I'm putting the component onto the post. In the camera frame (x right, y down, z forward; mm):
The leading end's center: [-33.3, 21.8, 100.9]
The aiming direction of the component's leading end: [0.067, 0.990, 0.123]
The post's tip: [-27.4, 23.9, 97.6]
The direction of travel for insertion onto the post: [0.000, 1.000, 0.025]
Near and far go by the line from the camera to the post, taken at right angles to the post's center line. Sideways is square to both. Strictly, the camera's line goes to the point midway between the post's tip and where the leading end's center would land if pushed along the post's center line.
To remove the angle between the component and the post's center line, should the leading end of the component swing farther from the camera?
No

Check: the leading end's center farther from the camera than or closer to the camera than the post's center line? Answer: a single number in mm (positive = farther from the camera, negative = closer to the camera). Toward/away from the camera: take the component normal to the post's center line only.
+5.0

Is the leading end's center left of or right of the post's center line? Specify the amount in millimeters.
4.7 mm left

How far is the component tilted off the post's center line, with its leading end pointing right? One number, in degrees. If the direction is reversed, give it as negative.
+5
